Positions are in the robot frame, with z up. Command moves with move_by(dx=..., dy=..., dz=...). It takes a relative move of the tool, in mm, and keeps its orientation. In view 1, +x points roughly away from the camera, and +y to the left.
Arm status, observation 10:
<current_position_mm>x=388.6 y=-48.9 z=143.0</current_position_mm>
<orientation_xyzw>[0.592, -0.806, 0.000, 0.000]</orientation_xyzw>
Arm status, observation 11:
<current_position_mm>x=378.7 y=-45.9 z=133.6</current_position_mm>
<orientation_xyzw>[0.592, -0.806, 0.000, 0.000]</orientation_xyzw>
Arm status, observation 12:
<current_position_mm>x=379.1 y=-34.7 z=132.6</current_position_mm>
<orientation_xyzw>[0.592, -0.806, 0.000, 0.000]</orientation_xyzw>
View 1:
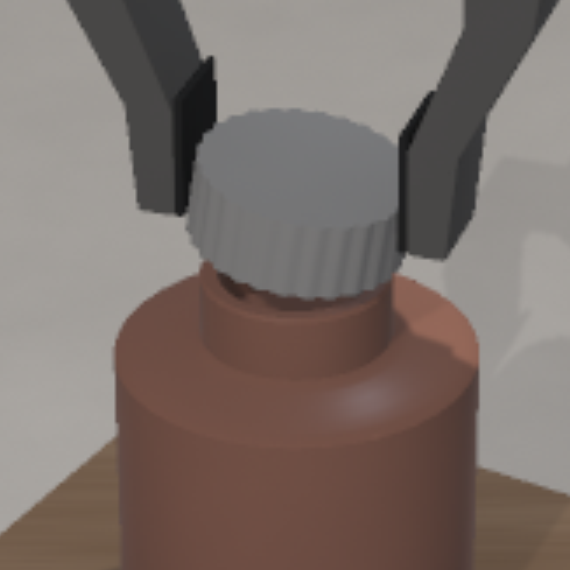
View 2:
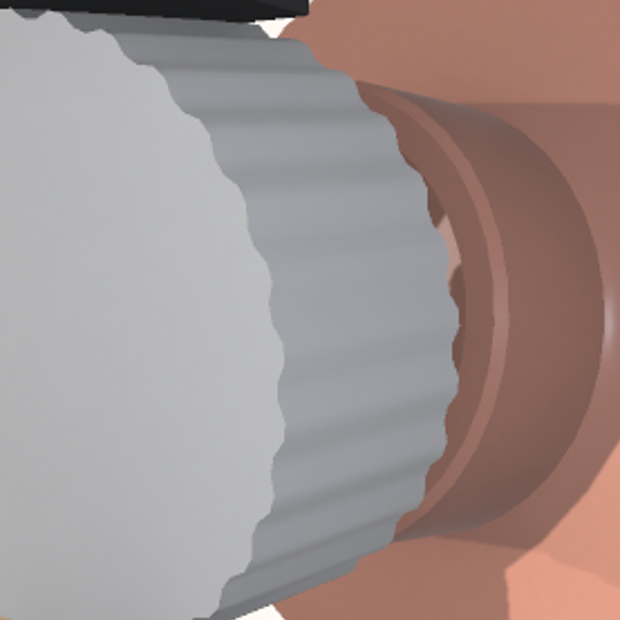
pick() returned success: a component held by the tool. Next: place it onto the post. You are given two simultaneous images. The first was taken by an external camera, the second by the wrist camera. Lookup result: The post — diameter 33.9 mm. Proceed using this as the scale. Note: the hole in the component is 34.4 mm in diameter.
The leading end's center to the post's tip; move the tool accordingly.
move_by(dx=0.1, dy=-0.1, dz=-6.9)
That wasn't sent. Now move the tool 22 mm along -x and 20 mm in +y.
move_by(dx=-22.0, dy=20.0, dz=0.0)
